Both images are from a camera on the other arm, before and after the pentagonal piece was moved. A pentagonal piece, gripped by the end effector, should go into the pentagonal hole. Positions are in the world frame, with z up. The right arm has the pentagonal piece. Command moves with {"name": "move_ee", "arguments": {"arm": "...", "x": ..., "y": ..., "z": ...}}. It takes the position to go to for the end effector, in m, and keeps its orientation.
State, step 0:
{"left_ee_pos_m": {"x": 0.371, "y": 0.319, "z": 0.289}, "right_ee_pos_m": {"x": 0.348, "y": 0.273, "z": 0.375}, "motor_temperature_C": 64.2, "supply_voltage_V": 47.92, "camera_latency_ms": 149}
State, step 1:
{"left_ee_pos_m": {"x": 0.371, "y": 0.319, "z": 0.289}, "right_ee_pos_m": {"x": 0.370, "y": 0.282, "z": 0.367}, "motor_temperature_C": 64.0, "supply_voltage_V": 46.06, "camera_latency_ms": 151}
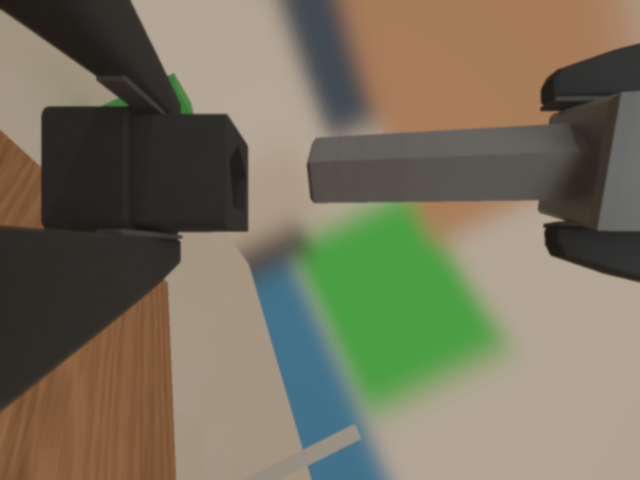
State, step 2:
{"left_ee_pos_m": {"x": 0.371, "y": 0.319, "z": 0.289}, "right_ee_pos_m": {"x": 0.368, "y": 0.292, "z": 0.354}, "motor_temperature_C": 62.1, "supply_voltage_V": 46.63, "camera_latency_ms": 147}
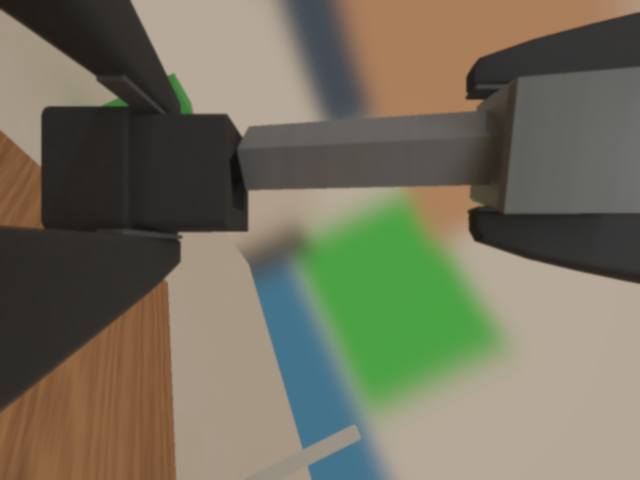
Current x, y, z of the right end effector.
{"x": 0.368, "y": 0.292, "z": 0.354}
